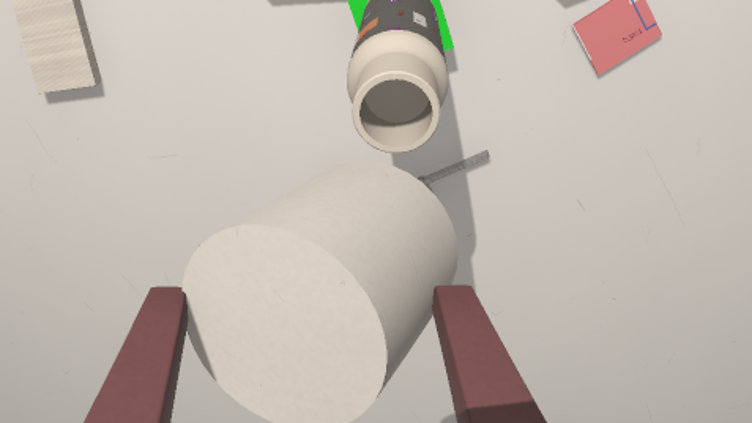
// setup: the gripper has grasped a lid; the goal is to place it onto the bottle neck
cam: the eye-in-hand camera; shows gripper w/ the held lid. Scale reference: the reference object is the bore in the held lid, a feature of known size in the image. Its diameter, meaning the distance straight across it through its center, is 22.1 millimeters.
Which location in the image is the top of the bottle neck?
(396, 113)
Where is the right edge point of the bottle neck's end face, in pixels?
(438, 116)
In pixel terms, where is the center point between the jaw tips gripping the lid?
(311, 299)
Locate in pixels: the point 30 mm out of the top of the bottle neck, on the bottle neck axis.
(392, 173)
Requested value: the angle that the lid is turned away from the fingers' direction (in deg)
32°
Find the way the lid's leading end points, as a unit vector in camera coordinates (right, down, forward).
[0.48, -0.12, 0.87]
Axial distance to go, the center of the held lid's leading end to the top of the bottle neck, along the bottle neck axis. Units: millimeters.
62.3 mm
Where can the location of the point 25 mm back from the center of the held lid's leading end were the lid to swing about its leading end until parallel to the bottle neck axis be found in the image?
(356, 371)
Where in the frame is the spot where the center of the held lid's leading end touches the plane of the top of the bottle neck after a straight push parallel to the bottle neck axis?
(387, 92)
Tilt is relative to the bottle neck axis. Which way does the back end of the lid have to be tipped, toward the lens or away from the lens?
Away from the lens
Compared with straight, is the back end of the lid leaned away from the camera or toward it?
Toward the camera
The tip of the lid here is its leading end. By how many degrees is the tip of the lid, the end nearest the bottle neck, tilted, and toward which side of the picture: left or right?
19° to the right
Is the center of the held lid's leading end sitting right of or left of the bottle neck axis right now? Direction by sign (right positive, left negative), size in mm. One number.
-2.4
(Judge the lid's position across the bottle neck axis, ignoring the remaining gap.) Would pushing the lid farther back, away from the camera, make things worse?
No
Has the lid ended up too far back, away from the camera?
No
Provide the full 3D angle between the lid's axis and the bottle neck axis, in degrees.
22°
